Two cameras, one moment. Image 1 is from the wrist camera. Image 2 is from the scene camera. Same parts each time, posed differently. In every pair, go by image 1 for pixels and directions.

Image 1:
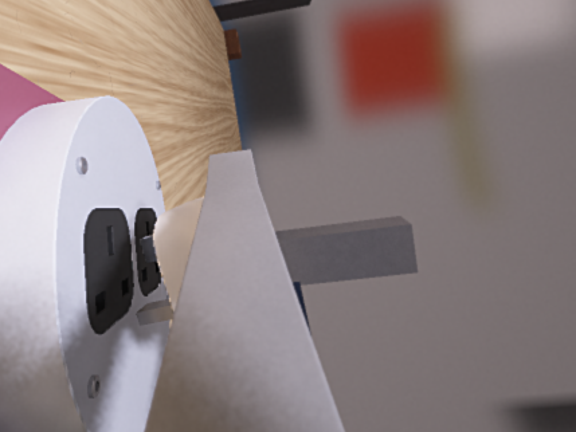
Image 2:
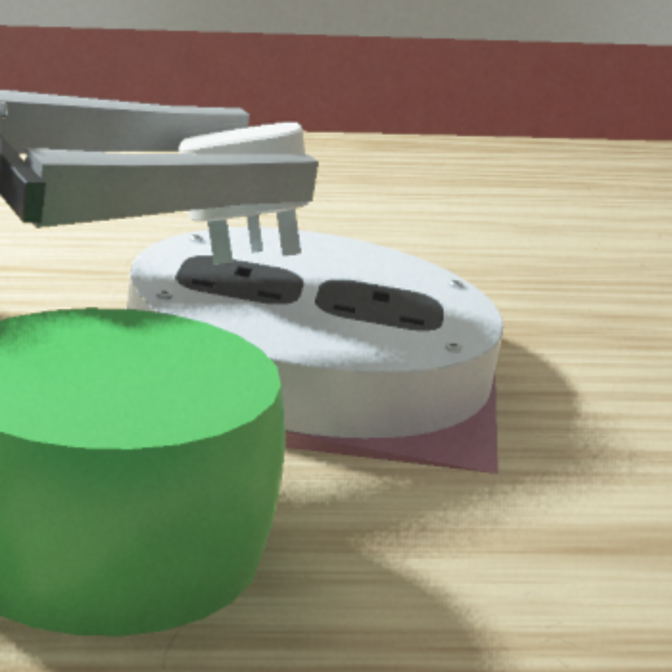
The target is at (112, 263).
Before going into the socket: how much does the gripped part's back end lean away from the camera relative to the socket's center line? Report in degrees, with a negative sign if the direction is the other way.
-18
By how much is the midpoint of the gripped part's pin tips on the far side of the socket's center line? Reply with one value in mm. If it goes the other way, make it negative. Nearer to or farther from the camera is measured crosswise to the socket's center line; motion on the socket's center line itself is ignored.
5
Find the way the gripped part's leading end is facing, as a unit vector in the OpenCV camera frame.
[-0.91, 0.31, 0.29]

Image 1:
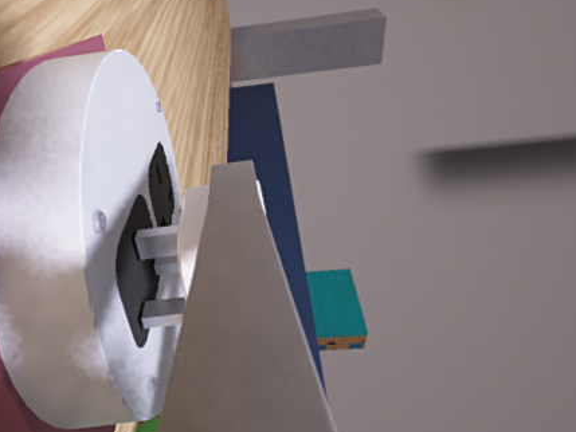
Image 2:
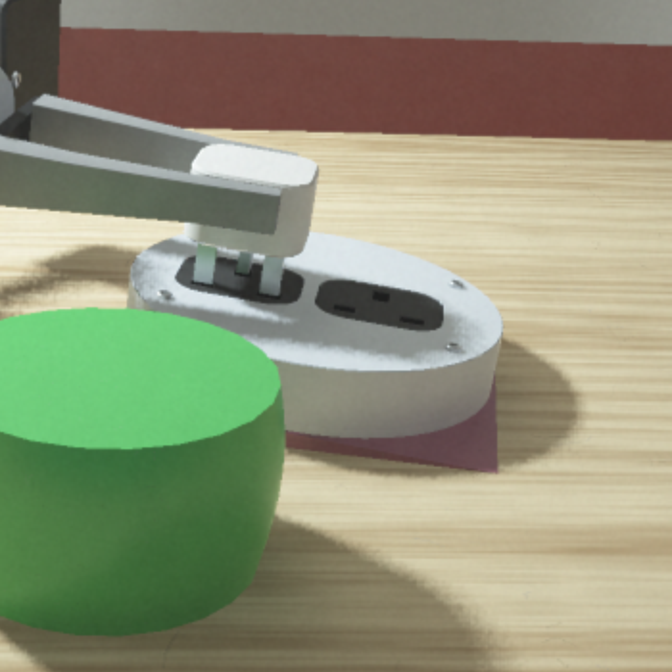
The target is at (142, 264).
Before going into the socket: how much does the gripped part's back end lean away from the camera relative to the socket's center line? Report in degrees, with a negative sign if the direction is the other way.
0
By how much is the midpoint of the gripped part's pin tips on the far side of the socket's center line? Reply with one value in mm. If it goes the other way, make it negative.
0
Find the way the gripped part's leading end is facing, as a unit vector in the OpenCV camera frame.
[-0.99, 0.14, 0.03]

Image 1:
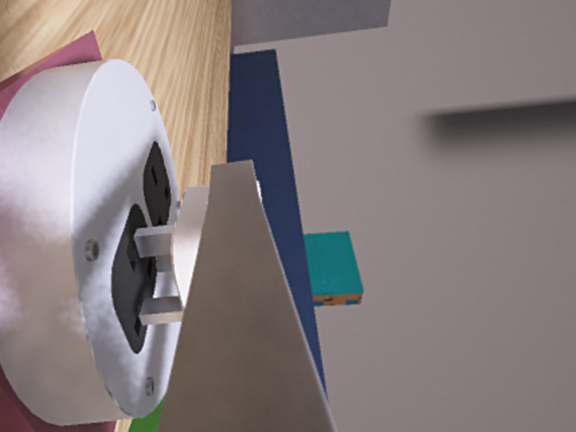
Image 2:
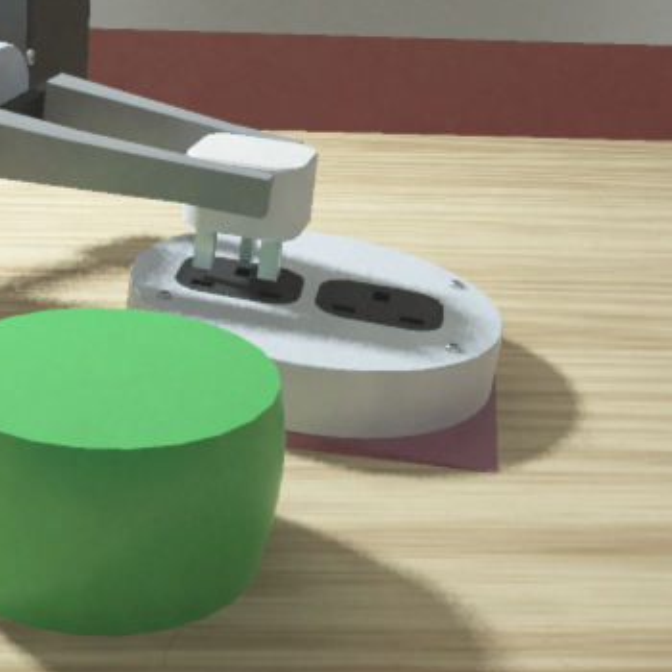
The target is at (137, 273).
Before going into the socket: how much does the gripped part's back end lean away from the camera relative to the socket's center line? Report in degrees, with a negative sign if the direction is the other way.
-2
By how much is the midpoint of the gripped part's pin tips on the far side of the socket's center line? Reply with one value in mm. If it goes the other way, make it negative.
-4
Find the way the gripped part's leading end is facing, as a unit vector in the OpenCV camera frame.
[-0.99, 0.13, 0.09]

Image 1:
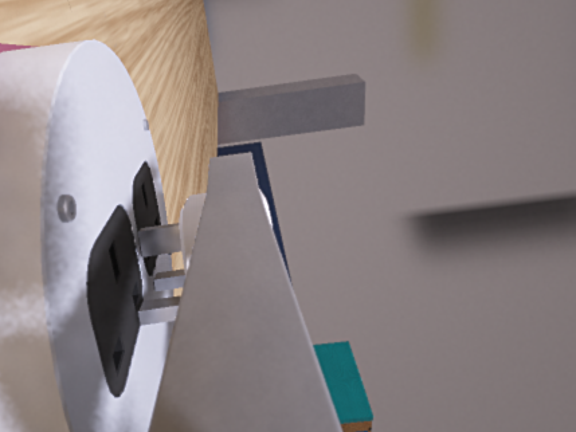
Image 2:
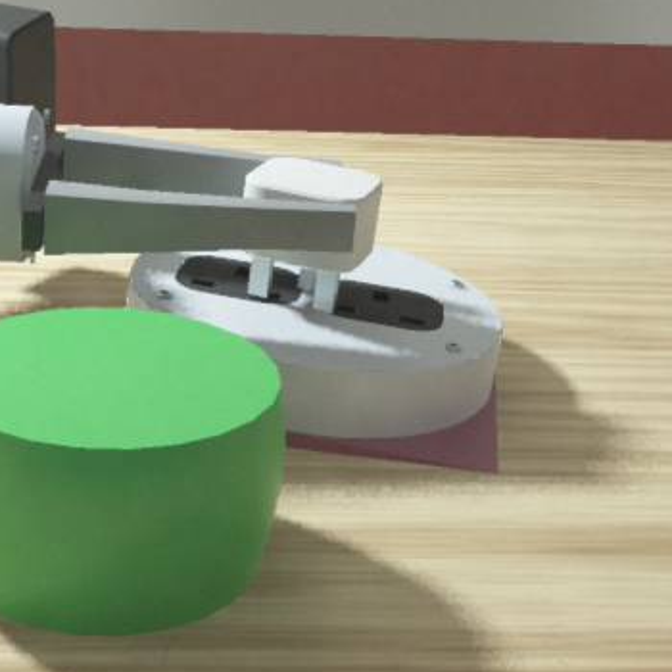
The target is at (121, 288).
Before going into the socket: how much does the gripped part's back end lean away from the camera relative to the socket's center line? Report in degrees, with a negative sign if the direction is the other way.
-1
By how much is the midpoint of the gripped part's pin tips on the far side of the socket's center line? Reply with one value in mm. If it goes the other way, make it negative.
21
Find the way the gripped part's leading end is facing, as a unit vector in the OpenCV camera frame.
[-0.99, 0.14, -0.01]
